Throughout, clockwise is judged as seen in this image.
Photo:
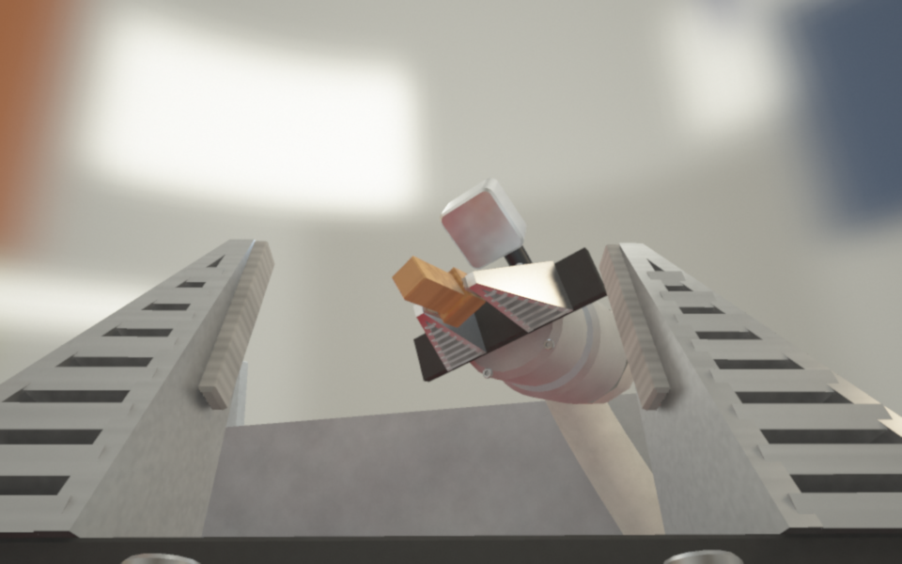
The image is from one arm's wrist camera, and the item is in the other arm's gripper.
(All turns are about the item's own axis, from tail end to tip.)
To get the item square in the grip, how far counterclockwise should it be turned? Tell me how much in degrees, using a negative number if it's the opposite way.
-15
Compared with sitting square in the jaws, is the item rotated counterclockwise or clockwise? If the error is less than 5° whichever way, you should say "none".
Counterclockwise
